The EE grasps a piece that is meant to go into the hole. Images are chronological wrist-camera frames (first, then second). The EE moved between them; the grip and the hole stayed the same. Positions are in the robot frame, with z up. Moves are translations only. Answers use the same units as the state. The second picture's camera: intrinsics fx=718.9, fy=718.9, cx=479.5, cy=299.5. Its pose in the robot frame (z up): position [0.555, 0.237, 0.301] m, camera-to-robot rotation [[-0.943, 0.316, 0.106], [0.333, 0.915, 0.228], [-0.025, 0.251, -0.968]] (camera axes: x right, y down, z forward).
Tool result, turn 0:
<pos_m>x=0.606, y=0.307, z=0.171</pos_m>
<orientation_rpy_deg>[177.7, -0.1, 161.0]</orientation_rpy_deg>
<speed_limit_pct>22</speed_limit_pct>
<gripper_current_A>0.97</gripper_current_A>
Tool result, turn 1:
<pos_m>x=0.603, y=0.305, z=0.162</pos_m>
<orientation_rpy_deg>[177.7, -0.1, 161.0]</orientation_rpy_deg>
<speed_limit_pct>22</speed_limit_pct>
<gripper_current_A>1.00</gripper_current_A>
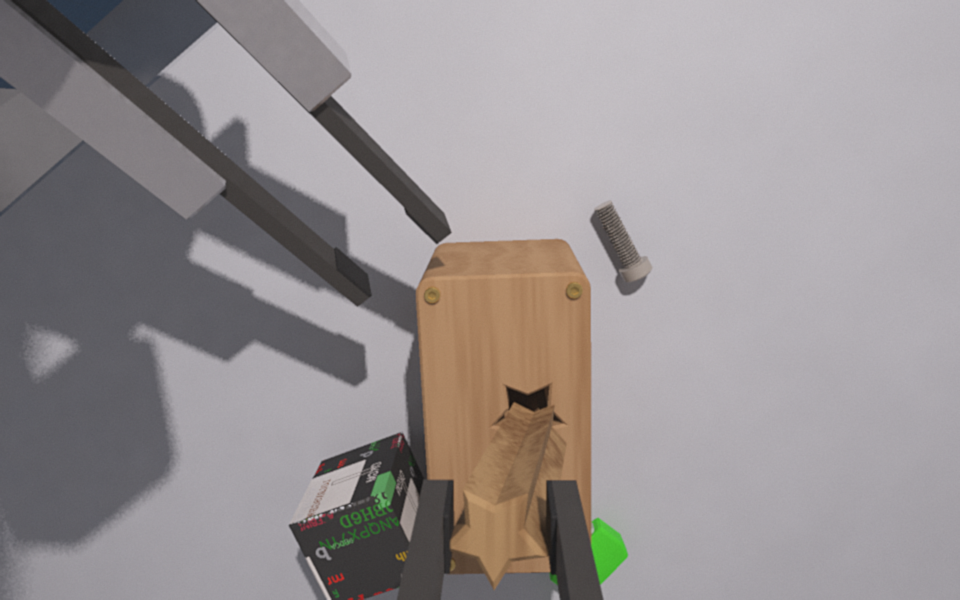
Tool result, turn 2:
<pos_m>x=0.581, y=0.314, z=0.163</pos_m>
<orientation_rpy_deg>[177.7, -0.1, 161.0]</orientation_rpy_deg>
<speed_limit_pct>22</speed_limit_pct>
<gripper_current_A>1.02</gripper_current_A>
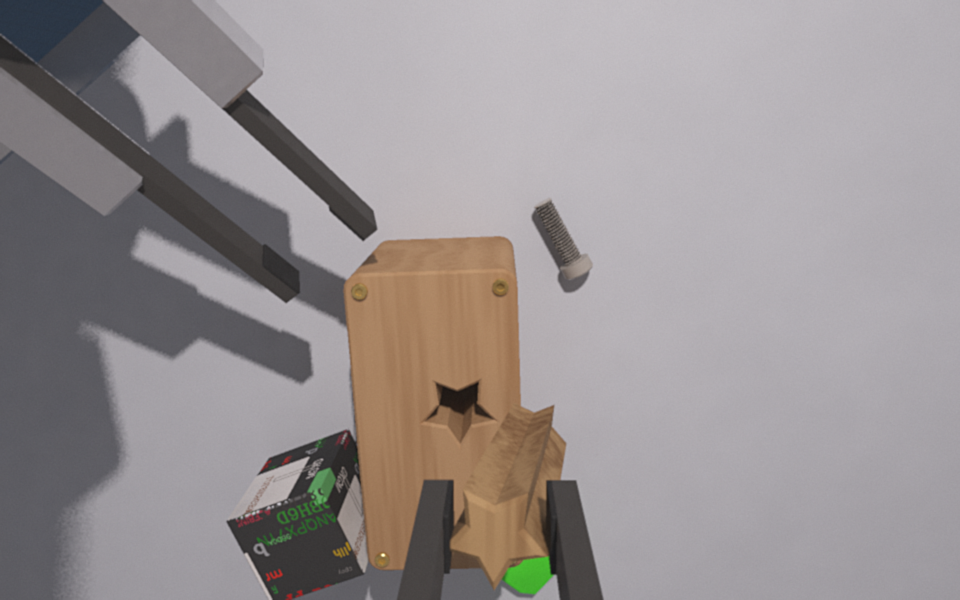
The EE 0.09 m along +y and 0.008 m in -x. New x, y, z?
x=0.573, y=0.404, z=0.163
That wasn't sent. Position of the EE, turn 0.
x=0.606, y=0.307, z=0.171
